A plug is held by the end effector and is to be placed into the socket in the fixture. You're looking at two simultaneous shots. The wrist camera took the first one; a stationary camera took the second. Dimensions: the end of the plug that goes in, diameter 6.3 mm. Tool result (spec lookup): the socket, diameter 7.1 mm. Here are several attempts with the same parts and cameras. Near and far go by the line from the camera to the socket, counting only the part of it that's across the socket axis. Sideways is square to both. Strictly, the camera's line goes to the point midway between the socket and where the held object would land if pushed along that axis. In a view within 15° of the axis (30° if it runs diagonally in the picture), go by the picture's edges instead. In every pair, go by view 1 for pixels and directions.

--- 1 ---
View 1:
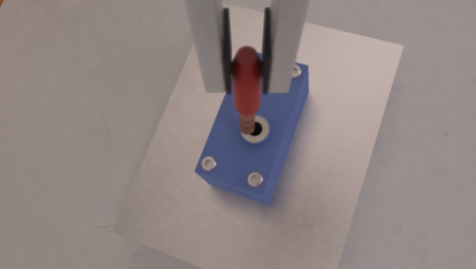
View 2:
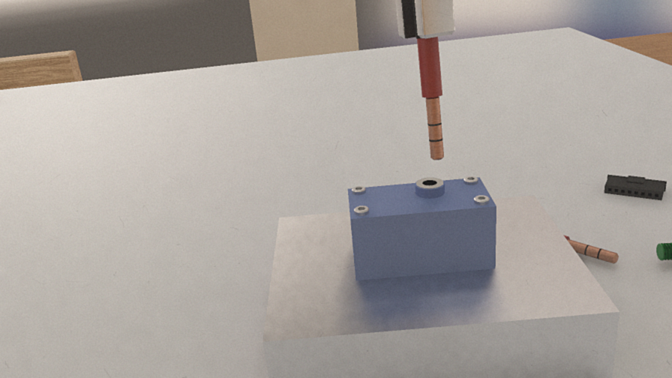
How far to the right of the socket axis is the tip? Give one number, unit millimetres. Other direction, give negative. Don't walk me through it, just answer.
-3.1
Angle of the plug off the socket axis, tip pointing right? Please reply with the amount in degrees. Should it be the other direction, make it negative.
-7
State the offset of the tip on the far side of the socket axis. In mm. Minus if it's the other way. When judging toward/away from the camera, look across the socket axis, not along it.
-2.5

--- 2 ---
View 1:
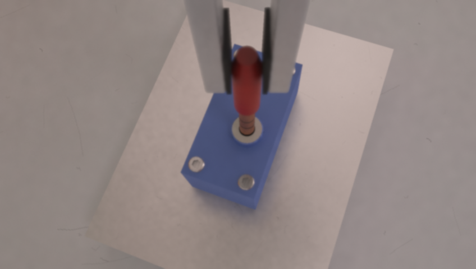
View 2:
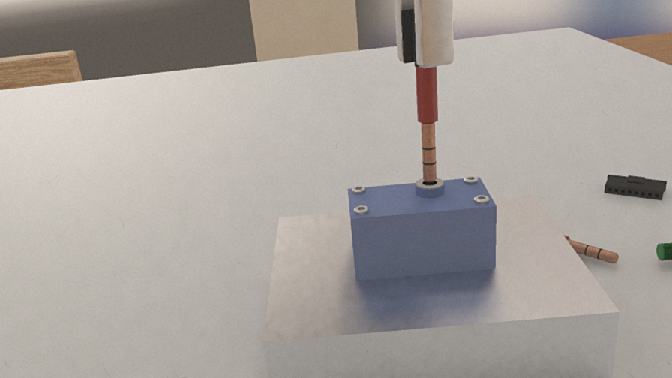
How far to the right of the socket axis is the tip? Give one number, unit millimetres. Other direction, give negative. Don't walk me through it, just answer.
0.0
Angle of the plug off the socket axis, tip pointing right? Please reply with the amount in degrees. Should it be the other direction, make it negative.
-2
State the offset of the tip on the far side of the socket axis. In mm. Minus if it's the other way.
-0.1

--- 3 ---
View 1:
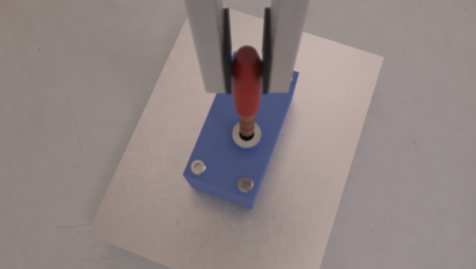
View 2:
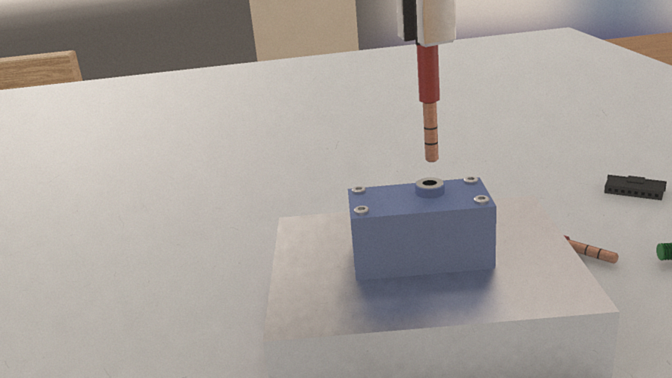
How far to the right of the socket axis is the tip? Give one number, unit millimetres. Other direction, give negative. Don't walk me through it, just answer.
+0.1
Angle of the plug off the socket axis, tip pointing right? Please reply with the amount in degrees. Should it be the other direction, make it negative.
0
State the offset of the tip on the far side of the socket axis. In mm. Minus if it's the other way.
-1.6

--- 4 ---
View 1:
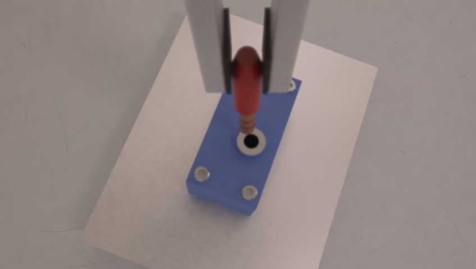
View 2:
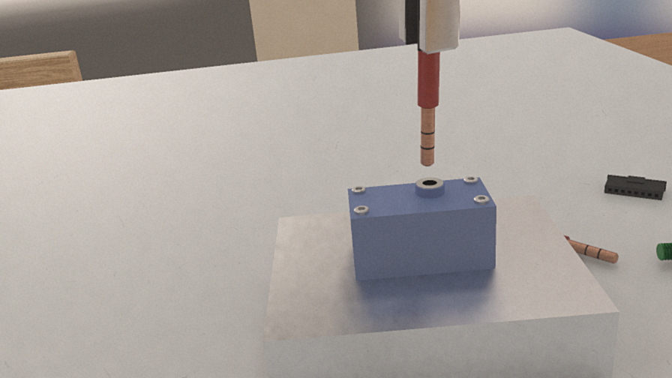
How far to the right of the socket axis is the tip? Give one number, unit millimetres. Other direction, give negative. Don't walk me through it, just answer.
-3.6
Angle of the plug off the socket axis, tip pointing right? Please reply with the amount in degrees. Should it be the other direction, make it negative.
+5
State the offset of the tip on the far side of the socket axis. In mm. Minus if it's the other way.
+1.6

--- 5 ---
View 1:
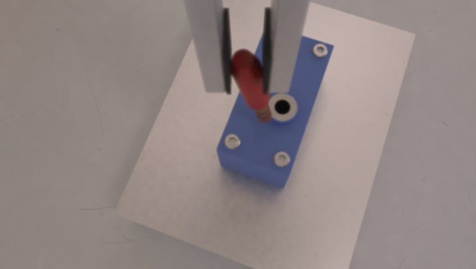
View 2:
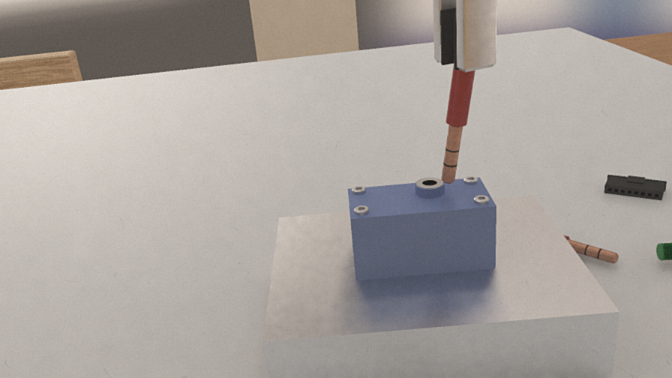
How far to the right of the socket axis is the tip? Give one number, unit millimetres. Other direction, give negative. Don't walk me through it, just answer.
-6.9
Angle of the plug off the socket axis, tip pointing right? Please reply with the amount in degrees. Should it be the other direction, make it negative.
+6
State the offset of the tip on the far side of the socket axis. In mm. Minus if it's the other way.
-6.6

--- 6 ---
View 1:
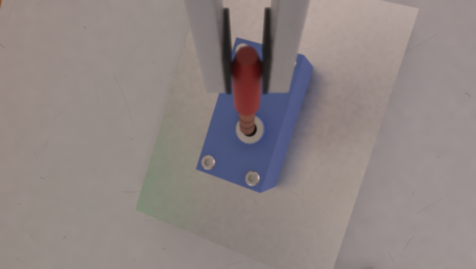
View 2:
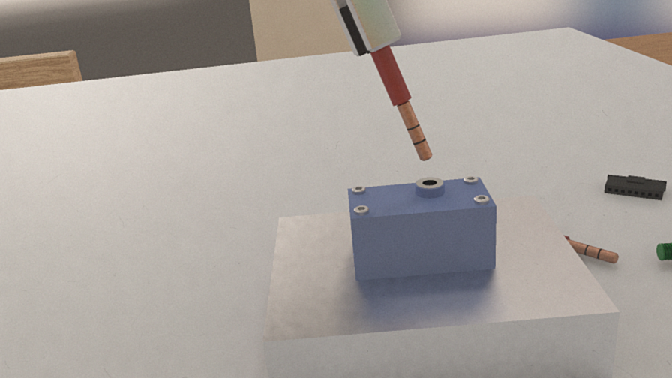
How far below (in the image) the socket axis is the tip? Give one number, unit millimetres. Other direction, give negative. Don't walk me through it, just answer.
-0.3
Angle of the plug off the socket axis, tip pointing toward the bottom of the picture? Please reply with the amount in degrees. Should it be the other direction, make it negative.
+17
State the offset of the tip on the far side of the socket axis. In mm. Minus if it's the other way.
-2.1
